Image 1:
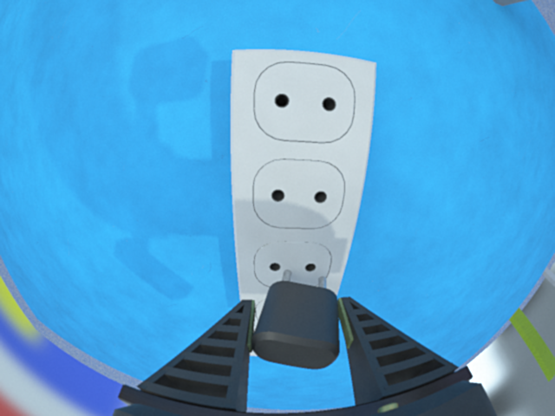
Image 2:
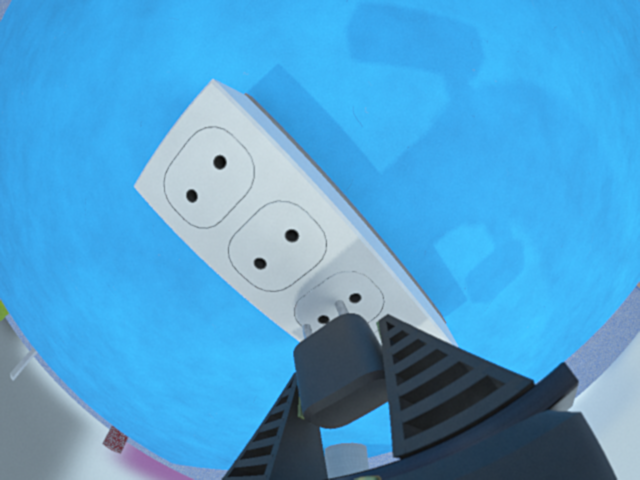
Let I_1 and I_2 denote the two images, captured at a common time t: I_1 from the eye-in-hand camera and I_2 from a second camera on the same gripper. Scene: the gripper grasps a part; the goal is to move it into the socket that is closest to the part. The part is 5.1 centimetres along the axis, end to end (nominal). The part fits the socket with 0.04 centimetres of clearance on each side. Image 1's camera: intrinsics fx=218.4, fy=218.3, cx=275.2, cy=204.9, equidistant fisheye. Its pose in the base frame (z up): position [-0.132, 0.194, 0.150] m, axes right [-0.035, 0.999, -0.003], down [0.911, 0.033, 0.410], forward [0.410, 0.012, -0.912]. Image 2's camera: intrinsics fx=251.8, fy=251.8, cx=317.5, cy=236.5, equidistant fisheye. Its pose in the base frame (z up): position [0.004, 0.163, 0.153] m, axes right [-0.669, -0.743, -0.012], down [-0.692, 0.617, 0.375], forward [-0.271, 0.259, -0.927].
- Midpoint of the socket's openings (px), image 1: (292, 267)
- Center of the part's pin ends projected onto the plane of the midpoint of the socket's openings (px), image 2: (322, 312)
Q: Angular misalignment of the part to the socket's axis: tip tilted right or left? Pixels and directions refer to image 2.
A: Left
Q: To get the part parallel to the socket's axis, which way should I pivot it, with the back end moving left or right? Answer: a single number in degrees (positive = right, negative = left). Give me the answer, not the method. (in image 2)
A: -11
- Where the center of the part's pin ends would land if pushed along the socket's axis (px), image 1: (304, 272)
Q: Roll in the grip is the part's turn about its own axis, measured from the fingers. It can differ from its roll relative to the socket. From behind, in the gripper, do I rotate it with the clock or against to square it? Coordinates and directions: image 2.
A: against
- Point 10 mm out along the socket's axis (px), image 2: (340, 323)
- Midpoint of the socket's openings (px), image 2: (339, 309)
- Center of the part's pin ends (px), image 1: (305, 275)
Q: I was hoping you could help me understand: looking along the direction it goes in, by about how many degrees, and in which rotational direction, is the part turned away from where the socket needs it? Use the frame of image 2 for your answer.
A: 5° clockwise
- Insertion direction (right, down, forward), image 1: [0.00, -0.41, 0.91]
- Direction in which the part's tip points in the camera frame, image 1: [0.18, -0.32, 0.93]
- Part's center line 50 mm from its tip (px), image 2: (354, 405)
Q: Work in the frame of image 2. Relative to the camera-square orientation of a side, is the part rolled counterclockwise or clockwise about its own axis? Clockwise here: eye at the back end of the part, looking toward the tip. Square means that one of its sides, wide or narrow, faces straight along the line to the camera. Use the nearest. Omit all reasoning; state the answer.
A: Counterclockwise
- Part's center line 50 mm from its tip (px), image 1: (294, 354)
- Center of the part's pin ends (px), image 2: (322, 315)
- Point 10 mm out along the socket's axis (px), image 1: (294, 280)
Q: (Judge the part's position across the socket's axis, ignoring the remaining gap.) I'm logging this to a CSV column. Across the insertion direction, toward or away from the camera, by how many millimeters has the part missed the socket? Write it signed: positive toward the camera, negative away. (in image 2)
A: -1.2
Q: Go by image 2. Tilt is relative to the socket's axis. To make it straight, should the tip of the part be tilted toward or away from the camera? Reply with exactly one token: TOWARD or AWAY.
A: TOWARD
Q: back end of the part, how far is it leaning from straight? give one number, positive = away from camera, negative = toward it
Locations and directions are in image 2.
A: -3°
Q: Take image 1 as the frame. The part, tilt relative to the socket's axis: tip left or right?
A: Right
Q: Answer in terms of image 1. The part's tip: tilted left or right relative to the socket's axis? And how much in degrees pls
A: Right, 9°
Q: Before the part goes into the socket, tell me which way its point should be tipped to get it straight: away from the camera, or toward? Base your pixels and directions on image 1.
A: Toward
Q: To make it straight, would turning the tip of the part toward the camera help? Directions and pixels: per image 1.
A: Yes
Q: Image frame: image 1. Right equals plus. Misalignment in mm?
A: 6.0 mm
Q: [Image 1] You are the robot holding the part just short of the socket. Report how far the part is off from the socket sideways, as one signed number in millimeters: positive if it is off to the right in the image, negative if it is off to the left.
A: +6.0 mm
